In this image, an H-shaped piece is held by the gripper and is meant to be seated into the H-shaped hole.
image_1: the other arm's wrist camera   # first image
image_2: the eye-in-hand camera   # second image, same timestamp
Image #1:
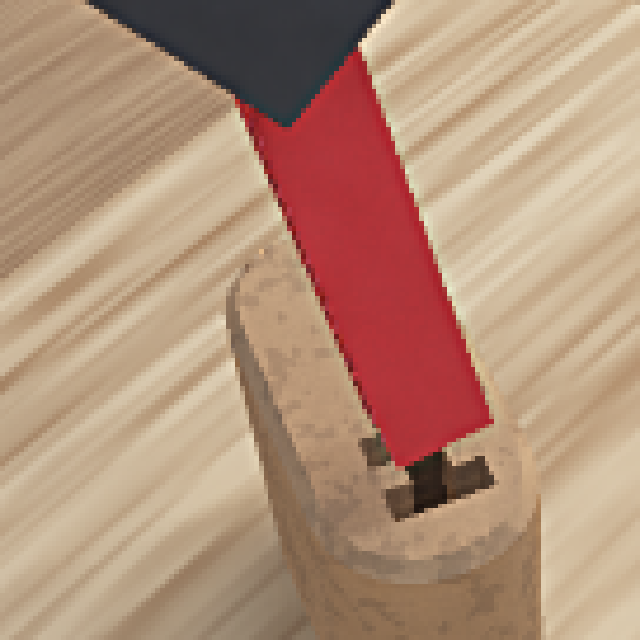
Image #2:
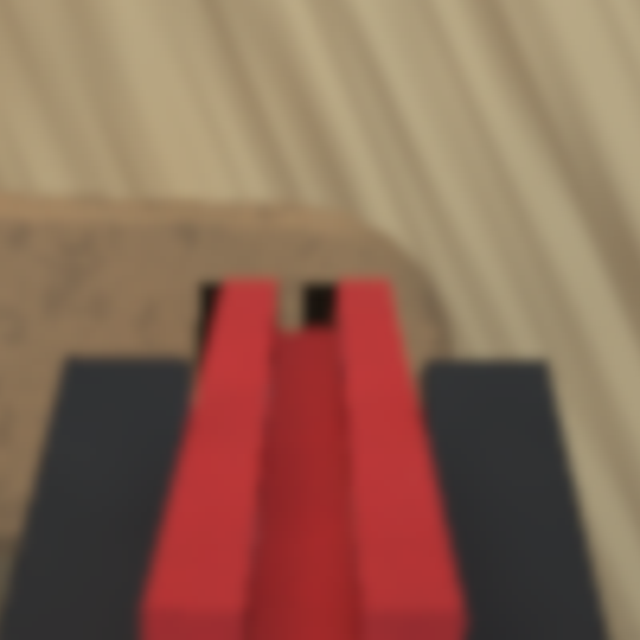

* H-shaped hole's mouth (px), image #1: (426, 462)
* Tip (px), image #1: (428, 416)
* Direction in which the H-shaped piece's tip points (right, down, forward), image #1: [0.24, 0.67, 0.71]
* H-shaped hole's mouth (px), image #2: (278, 364)
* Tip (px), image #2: (306, 357)
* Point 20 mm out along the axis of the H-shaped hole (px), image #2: (357, 374)
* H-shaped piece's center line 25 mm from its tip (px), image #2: (305, 428)
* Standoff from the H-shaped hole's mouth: 7.5 mm
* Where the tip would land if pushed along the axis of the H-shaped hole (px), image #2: (279, 354)
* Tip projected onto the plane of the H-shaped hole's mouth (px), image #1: (432, 460)
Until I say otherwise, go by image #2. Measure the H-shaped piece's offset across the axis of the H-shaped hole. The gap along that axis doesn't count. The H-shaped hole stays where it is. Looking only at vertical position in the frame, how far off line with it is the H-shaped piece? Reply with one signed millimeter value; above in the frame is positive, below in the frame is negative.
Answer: +0.7 mm
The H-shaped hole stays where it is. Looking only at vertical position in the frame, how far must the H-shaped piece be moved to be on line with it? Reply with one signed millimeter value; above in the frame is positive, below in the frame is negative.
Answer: -0.7 mm
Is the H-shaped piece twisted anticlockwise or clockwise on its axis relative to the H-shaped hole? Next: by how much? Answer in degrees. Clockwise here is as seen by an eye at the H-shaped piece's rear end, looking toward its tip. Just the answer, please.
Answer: 1.0 degrees anticlockwise
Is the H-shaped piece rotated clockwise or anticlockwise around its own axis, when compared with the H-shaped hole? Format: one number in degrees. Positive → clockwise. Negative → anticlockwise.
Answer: -1.0
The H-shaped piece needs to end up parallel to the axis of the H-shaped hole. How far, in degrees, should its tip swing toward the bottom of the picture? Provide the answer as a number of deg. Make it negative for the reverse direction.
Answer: 7.7
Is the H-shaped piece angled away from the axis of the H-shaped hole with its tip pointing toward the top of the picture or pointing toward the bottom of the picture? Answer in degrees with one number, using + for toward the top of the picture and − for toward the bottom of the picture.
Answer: 7.7
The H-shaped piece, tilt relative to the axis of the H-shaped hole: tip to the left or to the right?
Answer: Right
